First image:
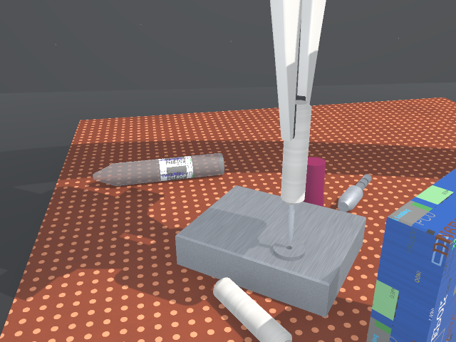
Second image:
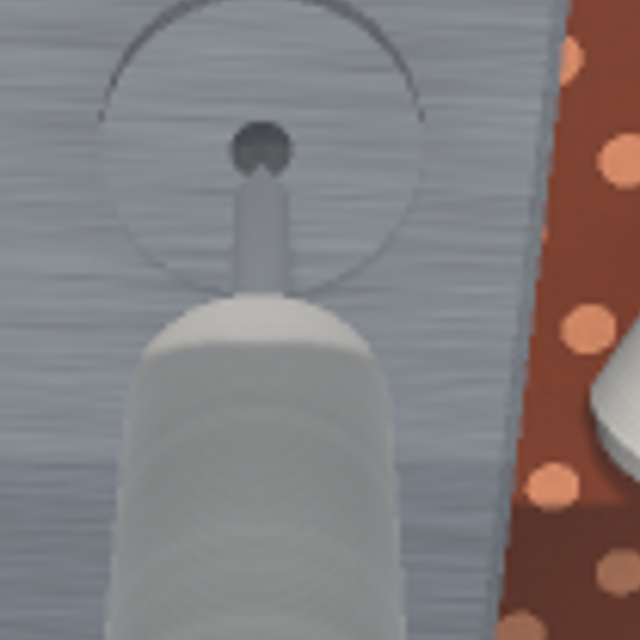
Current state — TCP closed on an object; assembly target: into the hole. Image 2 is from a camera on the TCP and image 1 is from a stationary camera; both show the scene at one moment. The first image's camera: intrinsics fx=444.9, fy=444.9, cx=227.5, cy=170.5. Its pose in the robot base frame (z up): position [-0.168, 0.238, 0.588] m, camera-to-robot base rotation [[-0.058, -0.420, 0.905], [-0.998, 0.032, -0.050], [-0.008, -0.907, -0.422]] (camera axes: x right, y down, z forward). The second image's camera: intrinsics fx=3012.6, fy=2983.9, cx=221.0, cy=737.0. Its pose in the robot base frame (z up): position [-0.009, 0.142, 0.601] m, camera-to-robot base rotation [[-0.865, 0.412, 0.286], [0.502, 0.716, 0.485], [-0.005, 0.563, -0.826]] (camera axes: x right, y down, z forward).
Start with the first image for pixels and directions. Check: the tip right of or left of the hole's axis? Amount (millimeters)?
right, 0.1 mm

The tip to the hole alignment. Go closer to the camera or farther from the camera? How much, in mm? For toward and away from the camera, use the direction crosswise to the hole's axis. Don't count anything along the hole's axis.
0.0 mm

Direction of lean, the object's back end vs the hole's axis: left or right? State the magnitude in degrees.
0 deg
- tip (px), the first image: (289, 243)
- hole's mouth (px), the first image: (289, 247)
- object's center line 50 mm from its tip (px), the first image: (295, 153)
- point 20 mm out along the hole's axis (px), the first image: (291, 214)
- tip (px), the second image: (261, 167)
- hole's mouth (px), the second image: (261, 150)
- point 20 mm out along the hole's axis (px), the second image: (264, 323)
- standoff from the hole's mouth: 2.4 mm
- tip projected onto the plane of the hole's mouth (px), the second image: (261, 148)
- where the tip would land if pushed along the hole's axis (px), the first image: (289, 247)
